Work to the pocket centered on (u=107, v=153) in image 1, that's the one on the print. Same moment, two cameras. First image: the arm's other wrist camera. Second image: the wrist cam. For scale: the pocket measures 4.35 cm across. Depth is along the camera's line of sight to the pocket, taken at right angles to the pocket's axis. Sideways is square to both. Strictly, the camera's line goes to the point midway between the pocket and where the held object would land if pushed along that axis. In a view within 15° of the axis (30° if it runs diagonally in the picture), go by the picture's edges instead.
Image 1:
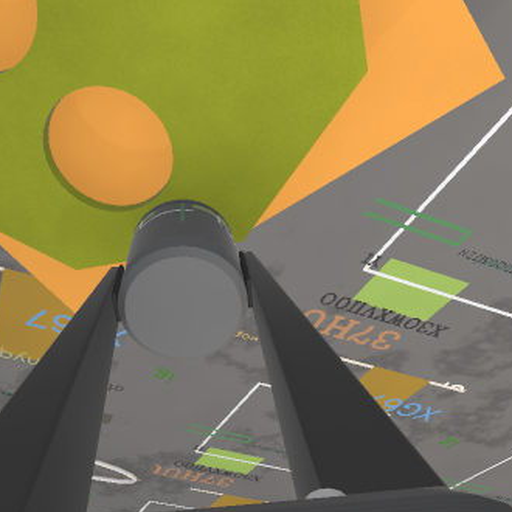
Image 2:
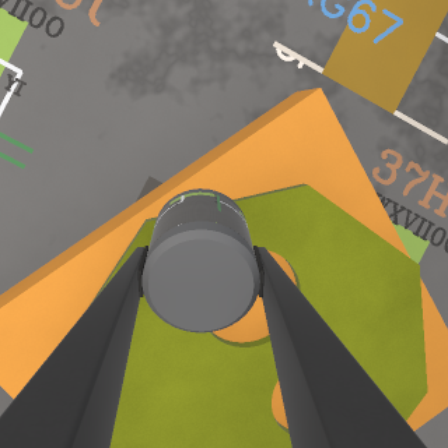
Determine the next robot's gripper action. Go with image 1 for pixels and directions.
Swing the held can's rear end 4 deg left and 14 deg away from the camera, pivoting on its leading end. Shift the held can 35.7 mm left and 15.1 mm toward the camera. Then guide it straight in.
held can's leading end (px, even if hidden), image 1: (182, 245)
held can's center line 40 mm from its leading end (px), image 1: (182, 306)
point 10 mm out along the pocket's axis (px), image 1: (97, 166)
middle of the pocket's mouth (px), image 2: (251, 299)
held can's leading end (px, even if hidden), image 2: (201, 230)
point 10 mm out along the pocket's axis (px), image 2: (258, 309)
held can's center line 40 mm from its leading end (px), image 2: (201, 284)
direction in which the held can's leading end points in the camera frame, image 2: [0.00, -0.37, 0.93]
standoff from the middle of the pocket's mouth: 6.6 mm
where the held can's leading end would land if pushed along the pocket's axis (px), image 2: (197, 226)
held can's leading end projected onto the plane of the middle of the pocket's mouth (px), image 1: (186, 235)
